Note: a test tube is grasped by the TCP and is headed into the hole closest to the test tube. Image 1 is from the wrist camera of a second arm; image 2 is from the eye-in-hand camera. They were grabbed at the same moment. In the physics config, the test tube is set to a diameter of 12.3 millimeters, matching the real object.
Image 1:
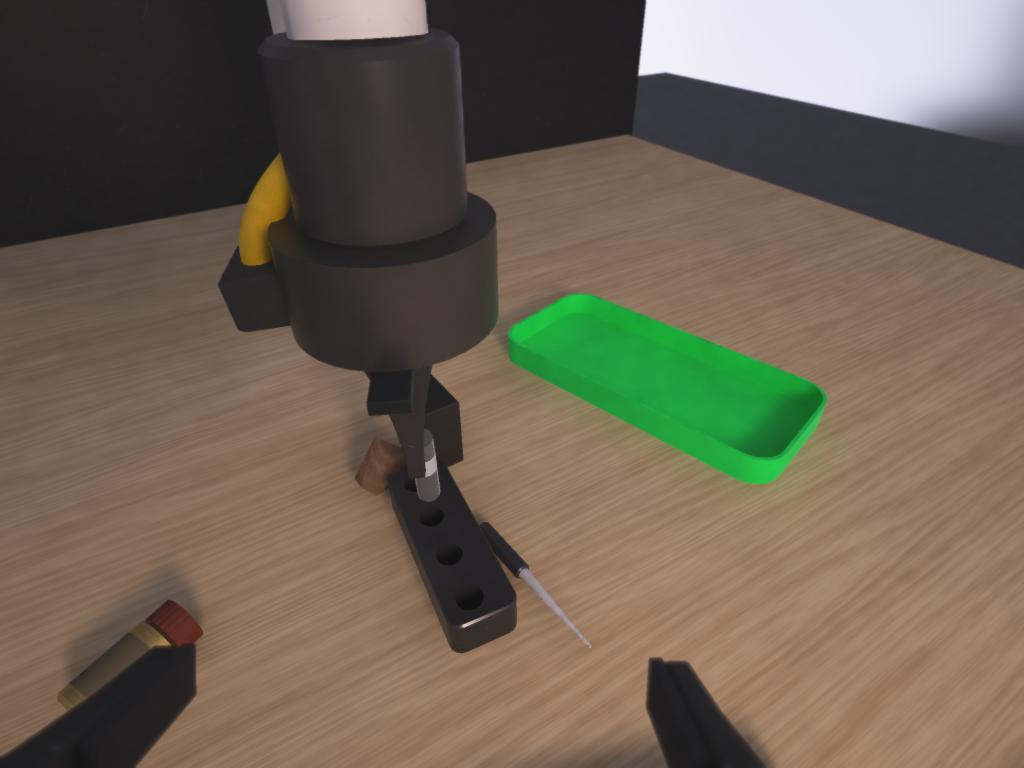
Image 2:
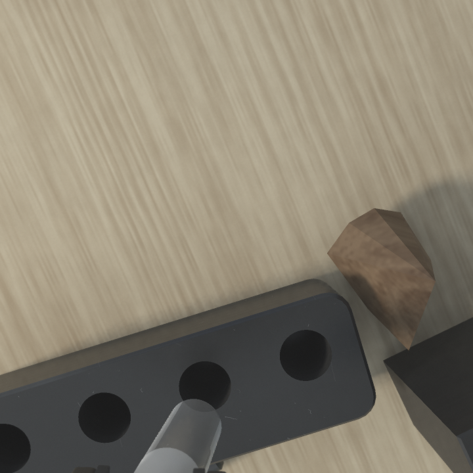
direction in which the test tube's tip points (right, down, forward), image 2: [0.14, -0.08, 0.99]
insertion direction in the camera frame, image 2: [-0.02, -0.08, 1.00]
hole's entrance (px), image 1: (431, 516)

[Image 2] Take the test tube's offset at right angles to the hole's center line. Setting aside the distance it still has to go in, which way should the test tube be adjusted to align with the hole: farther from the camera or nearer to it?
Nearer
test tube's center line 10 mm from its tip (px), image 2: (186, 444)

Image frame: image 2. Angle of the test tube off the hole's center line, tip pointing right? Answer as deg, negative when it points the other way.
9

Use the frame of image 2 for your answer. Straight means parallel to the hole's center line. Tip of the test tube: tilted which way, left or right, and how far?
9° to the right
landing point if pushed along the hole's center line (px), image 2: (199, 388)
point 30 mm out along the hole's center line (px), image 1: (426, 479)

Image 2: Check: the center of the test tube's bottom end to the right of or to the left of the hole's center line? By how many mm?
left, 1.4 mm

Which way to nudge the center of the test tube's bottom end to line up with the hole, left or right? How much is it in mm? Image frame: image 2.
right, 1.4 mm
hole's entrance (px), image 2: (205, 386)
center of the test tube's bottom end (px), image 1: (429, 493)
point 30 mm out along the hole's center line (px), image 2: (200, 440)
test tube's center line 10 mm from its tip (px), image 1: (427, 482)
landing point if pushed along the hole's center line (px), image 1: (432, 518)
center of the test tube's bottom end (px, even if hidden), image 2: (196, 423)
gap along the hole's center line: 20.8 mm
